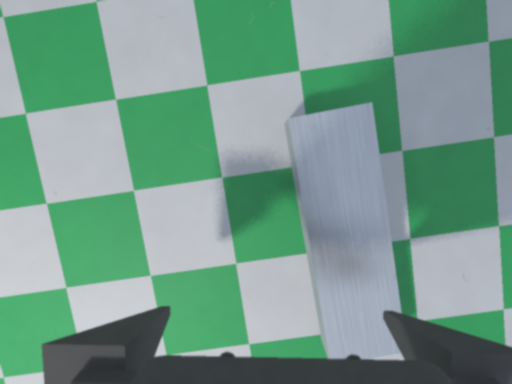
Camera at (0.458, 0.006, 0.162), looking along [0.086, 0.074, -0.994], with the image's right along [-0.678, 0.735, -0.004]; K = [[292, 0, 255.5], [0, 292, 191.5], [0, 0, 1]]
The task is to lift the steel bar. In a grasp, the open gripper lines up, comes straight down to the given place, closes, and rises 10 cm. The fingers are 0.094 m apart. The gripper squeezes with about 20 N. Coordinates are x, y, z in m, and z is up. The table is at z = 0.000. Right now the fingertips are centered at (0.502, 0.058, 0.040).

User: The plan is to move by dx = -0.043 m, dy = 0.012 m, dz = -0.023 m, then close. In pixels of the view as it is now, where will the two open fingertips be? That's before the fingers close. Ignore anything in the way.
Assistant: (256, 243) and (440, 246)

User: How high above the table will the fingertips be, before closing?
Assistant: 0.017 m

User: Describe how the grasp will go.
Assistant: It's held firmly, and lifts cleanly.

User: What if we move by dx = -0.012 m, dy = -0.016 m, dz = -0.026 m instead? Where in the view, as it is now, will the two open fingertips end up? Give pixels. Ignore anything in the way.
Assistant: (176, 249) and (356, 252)
